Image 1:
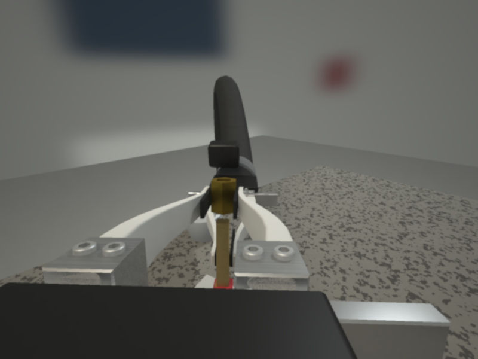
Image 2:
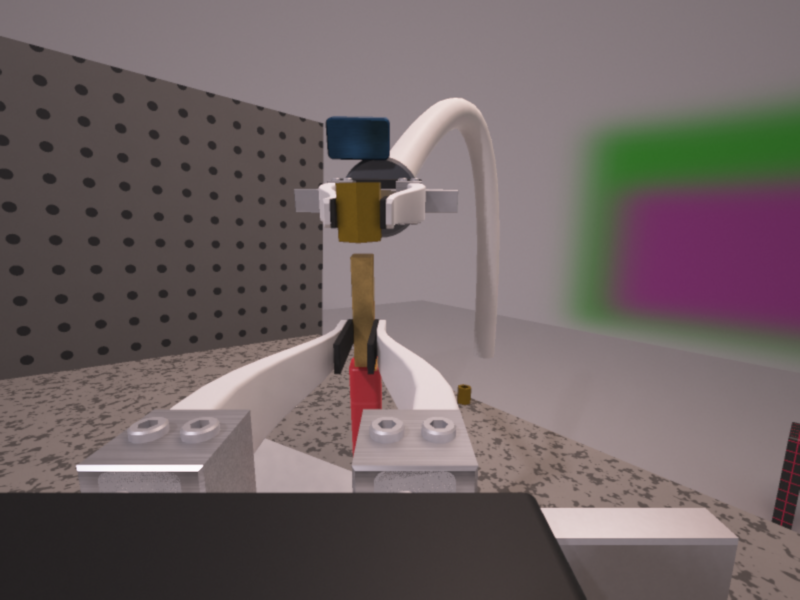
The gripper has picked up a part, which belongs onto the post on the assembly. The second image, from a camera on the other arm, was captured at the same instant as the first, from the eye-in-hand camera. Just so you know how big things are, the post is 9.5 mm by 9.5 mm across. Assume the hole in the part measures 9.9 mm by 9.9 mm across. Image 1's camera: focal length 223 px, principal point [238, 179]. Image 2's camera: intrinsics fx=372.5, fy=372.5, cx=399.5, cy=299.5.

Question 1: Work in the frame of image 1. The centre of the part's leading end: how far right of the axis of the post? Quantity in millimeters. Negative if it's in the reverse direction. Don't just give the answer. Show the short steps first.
Leading end at [223, 210], post at [223, 220]
Gap along the axis ≈ 7.2 mm
Pushed straight on, it lands at [223, 219]
Its miss has a component of 0.6 px right
Scale that way ≈ 1.34 px/mm
Offset = 0.6 / 1.34 = 0.4 mm
Answer: 0.4

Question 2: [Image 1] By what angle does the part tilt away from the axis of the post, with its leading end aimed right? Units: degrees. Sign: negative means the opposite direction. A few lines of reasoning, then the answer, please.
Leading end at [223, 210]
20 mm back along its center line: [223, 184]
If it were straight, that would be at [223, 184]
The difference has a component of 0.2 px right
At about 1.38 px/mm, that's 0.2 / 1.38 = 0.1 mm
Its back end leans asin(0.1 / 20) = 0° that way
Answer: 0
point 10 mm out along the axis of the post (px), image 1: [223, 208]
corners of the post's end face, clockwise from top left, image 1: [217, 218], [229, 218], [228, 223], [215, 223]
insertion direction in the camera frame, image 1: [-0.01, 0.98, 0.20]
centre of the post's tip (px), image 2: [362, 255]
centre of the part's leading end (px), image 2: [360, 240]
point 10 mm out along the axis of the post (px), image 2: [361, 232]
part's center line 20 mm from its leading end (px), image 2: [358, 190]
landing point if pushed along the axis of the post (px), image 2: [361, 256]

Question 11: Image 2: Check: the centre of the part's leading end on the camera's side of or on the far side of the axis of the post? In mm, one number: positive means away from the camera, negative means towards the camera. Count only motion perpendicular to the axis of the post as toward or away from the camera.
-2.9
